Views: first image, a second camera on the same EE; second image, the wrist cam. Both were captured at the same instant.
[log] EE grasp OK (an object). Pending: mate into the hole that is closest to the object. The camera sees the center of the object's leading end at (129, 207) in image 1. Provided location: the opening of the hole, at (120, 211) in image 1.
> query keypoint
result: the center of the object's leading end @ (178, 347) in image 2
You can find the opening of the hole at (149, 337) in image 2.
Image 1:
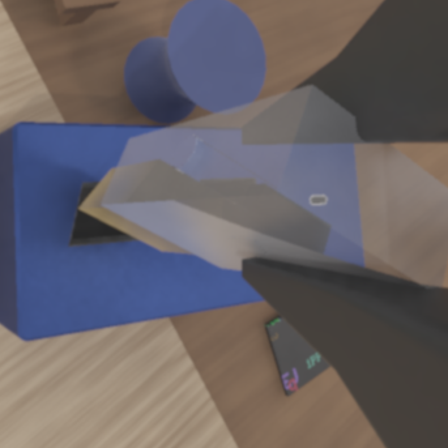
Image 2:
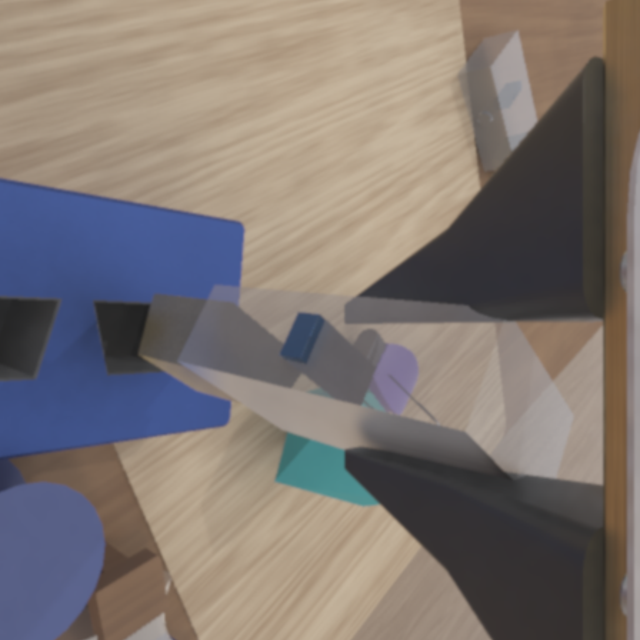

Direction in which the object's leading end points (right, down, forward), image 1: [-0.48, 0.11, 0.87]
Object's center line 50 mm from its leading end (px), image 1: (227, 203)
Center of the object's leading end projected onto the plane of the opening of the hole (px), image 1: (114, 208)
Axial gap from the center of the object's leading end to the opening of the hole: 1.09 cm
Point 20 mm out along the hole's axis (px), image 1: (149, 210)
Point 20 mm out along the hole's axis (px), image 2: (194, 347)
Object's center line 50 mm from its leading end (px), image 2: (325, 378)
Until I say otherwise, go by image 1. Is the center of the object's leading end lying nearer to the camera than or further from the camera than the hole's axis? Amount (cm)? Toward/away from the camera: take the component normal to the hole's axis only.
Nearer, 0.20 cm
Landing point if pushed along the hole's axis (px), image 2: (155, 342)
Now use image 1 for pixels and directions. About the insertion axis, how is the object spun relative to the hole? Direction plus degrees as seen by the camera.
CW 28°
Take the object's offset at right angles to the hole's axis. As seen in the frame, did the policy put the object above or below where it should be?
Above
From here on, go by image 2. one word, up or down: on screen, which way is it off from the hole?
down
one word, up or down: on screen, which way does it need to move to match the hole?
up
